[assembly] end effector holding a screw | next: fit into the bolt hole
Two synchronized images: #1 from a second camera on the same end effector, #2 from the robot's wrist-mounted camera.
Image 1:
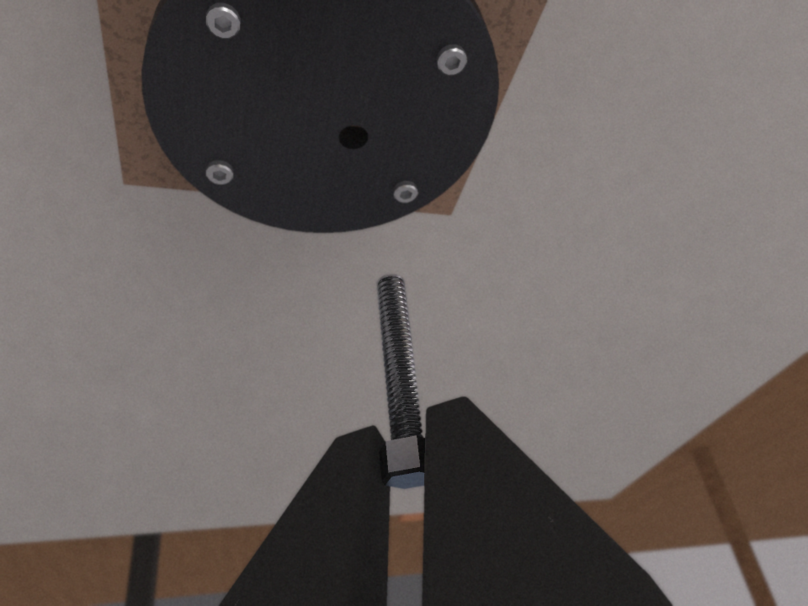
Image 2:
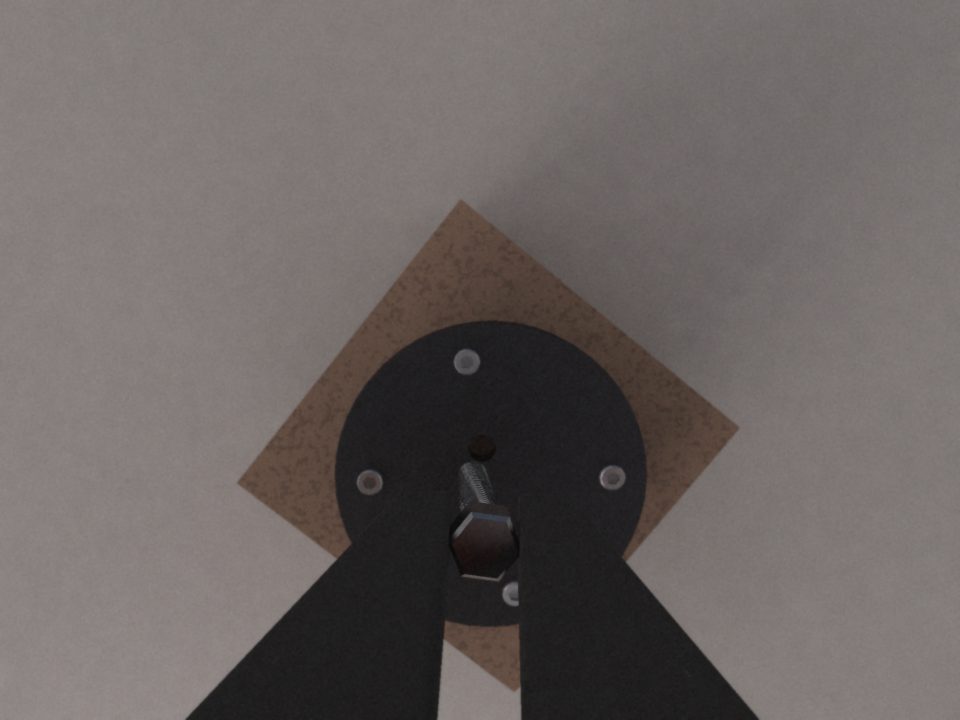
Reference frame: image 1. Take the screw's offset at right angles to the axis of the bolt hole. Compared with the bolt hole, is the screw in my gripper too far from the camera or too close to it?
It's too far from the camera.
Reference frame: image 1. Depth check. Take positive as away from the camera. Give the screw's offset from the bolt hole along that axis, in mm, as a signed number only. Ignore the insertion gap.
+2.7
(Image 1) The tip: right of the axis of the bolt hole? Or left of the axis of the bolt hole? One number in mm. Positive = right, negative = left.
3.4
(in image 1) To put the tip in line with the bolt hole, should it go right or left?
Left
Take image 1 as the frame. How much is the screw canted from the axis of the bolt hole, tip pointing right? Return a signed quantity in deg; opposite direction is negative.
1
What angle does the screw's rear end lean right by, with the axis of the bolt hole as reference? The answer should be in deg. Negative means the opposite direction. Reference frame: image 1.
-1
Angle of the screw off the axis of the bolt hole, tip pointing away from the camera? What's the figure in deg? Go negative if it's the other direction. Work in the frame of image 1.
-2
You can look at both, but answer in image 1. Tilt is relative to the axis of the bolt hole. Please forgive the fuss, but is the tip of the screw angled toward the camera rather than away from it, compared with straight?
Yes
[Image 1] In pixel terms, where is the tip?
[390, 281]
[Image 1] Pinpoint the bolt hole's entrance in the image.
[353, 137]
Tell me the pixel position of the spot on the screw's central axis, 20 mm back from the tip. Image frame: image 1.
[401, 387]
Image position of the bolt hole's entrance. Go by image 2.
[482, 448]
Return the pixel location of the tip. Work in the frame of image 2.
[472, 475]
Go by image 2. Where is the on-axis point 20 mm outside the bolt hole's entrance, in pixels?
[484, 473]
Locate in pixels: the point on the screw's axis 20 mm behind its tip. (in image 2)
[478, 511]
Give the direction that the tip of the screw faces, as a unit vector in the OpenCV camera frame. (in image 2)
[-0.05, -0.08, 1.00]
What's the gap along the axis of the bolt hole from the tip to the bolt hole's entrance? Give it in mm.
35.2 mm
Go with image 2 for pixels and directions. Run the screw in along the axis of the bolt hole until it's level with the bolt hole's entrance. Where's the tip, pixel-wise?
[471, 431]
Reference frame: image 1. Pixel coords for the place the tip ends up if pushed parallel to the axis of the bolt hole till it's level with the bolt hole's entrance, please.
[371, 145]
